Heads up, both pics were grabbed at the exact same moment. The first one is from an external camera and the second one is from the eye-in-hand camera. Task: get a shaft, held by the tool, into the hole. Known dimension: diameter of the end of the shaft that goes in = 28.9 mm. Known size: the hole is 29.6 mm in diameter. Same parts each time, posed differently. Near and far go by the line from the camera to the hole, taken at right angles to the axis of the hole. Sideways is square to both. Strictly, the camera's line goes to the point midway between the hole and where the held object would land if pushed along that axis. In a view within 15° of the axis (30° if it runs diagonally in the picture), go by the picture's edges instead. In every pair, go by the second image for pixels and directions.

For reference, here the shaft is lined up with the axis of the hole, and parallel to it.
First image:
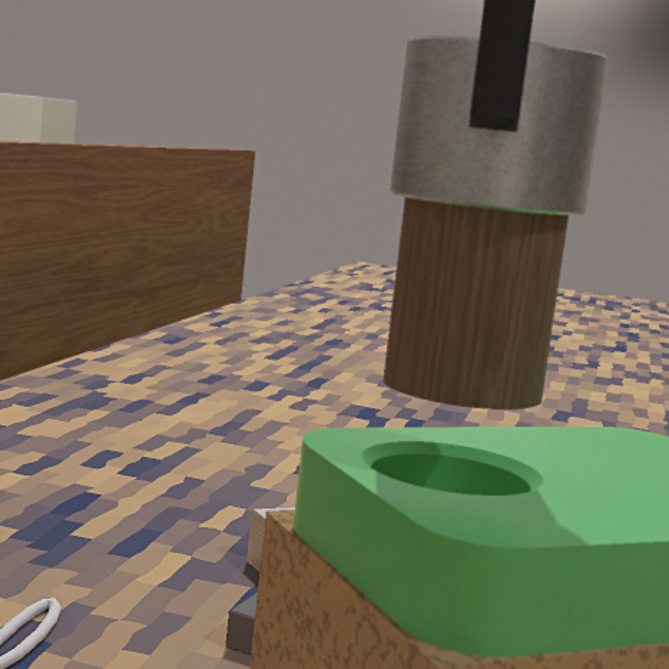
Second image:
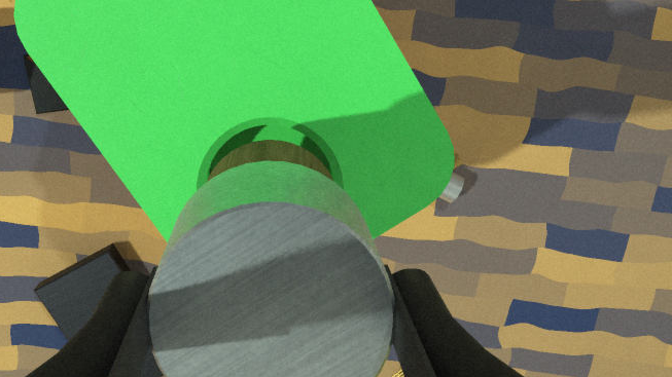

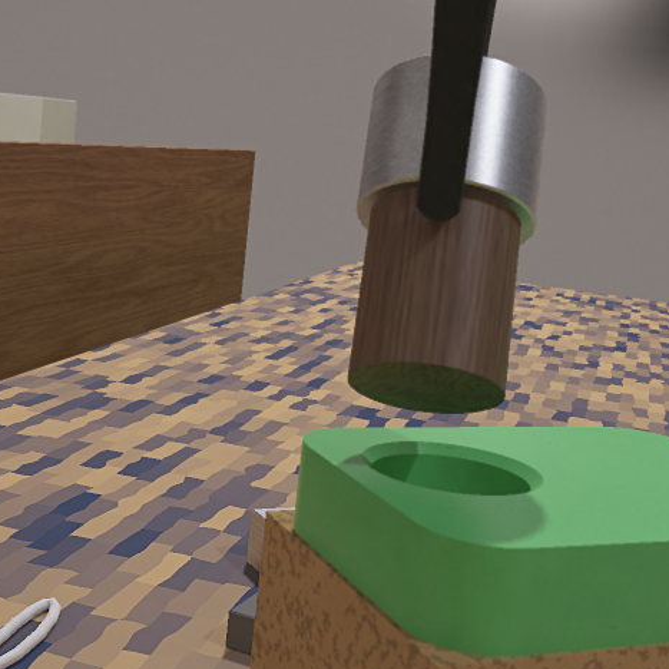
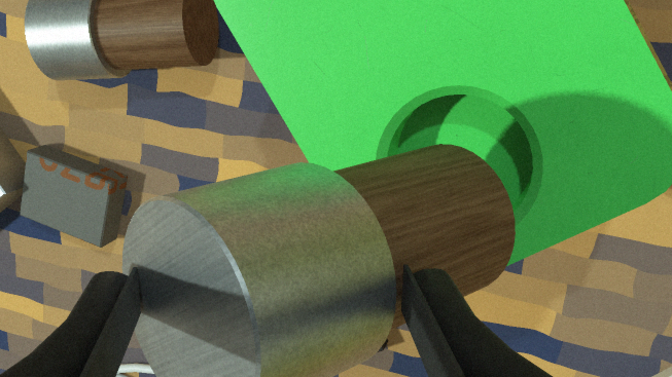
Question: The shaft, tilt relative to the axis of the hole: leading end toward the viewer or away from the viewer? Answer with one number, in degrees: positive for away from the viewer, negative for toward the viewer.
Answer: -15
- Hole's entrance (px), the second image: (456, 169)

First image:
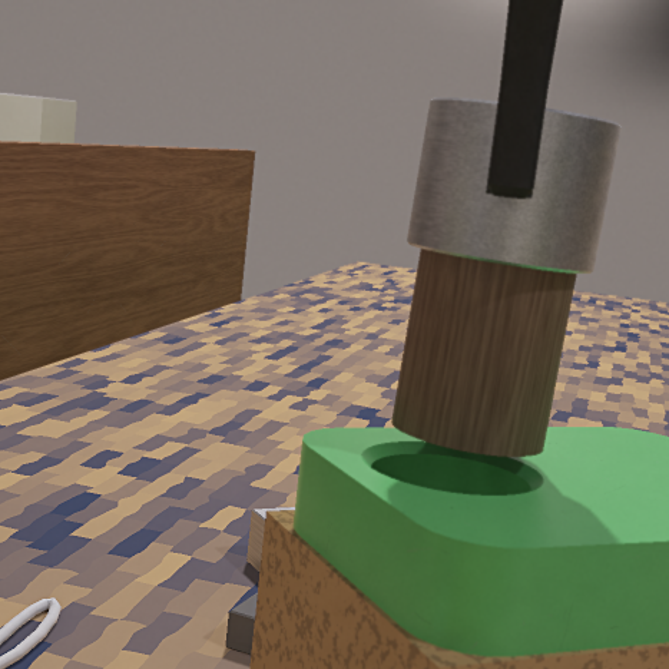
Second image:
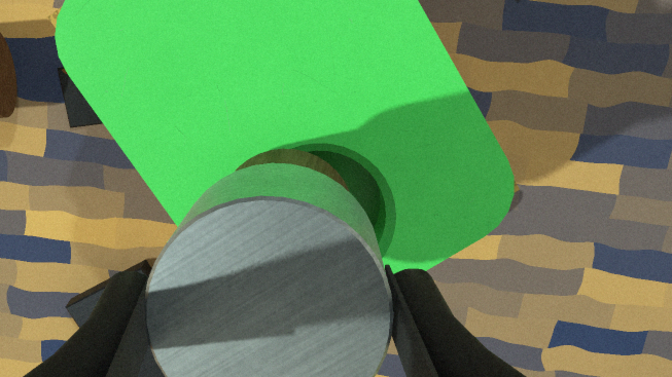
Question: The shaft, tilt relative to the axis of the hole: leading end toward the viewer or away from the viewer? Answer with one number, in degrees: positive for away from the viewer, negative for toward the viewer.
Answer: 3
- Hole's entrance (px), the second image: (318, 219)

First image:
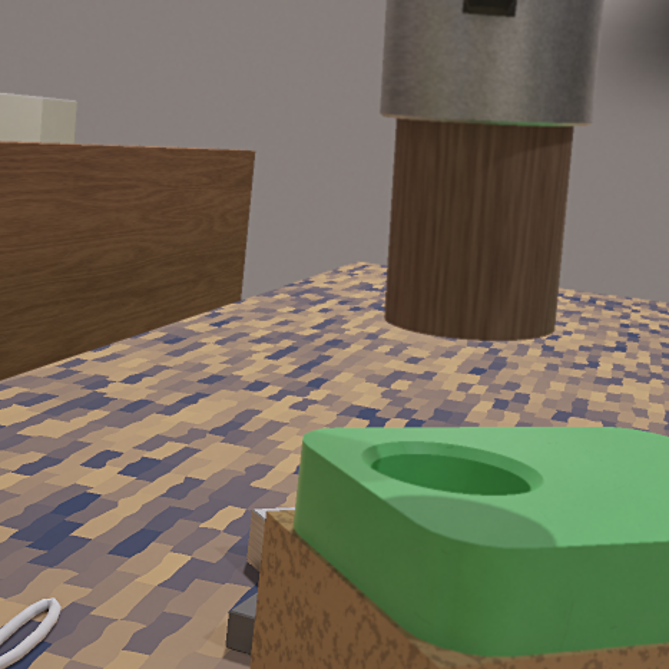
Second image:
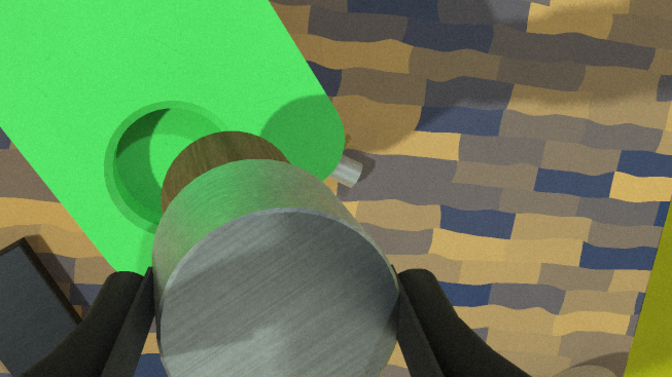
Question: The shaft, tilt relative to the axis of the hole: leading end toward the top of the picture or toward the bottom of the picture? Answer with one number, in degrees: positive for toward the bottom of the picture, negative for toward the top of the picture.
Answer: -3
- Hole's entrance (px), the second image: (174, 170)
